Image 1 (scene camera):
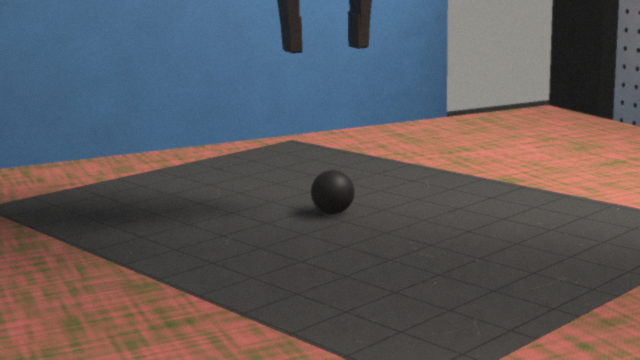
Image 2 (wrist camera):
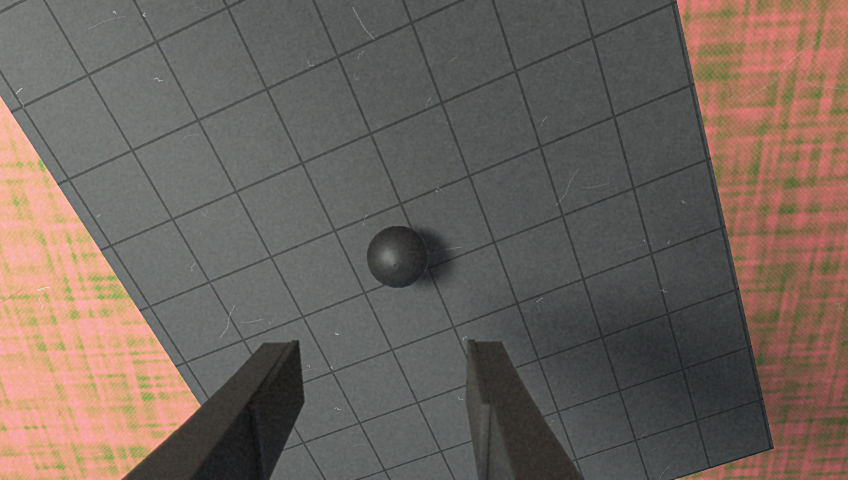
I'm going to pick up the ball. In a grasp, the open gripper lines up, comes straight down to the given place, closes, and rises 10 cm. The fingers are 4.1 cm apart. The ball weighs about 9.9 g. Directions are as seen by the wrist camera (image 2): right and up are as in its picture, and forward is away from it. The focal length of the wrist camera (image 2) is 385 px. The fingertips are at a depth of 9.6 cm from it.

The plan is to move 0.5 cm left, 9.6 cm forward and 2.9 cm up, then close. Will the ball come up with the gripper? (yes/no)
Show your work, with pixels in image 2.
Open fingertips: [353, 246] and [435, 246]
Their height above the table: 1.8 cm
Way in: clear.
The fingers overlap it by 1.4 cm from their tips.
Width at the pads: 3.0 cm
Once gripped, the pads press on it about 10° from head-on.
Weight: about 9.9 g
Center of mass: [398, 256], 0.6 cm horizontally from the middle of where it's gripped
The pads can hold that.
Answer: yes

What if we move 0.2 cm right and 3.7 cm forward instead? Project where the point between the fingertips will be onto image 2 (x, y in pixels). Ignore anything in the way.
[401, 334]
